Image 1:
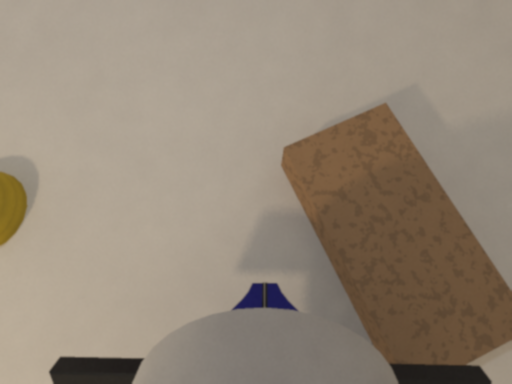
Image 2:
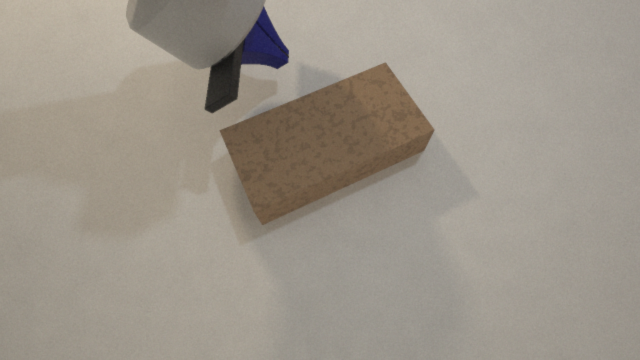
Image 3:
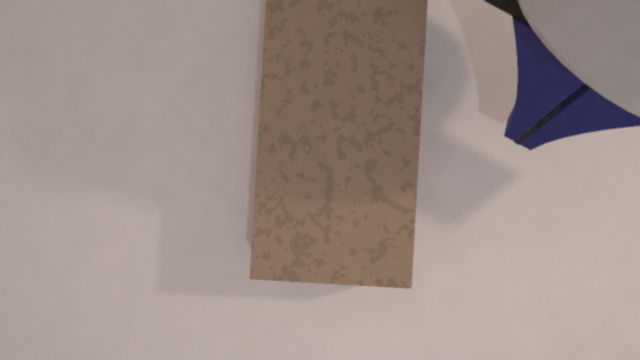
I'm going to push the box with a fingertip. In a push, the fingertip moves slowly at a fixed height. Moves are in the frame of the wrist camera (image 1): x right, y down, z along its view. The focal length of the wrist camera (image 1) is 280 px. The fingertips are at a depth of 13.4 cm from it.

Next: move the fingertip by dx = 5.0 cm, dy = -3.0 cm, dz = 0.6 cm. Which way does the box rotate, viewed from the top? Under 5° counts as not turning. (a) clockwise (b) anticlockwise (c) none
a
